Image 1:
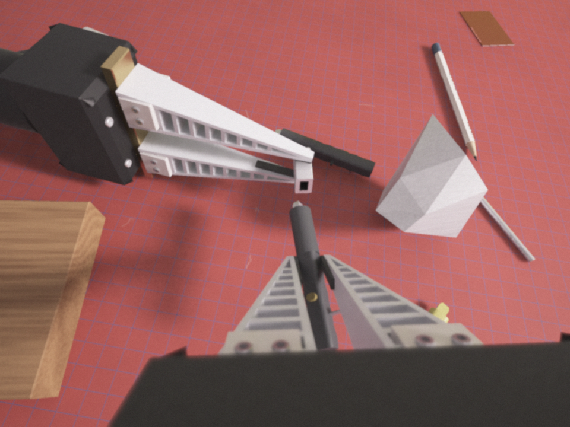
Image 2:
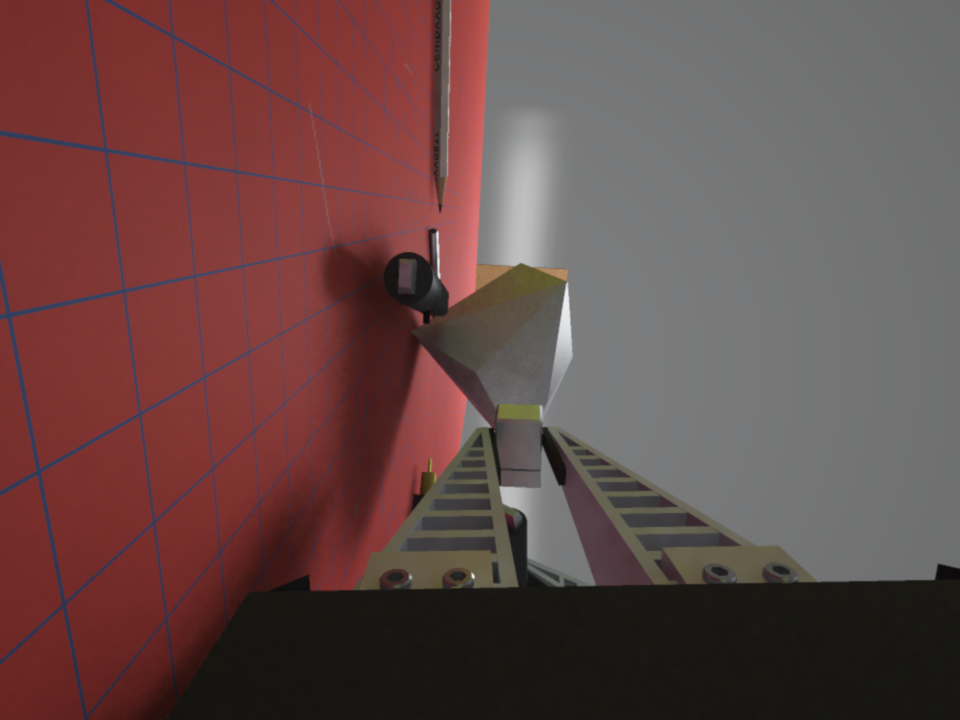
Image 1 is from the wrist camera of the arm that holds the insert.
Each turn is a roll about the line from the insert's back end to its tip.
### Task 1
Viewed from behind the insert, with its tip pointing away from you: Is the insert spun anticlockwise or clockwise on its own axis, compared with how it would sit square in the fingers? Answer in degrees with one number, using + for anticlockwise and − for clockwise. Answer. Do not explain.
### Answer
30
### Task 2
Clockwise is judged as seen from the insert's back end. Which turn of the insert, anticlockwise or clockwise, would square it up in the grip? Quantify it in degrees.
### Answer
clockwise, 30°
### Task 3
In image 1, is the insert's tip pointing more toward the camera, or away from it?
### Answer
away
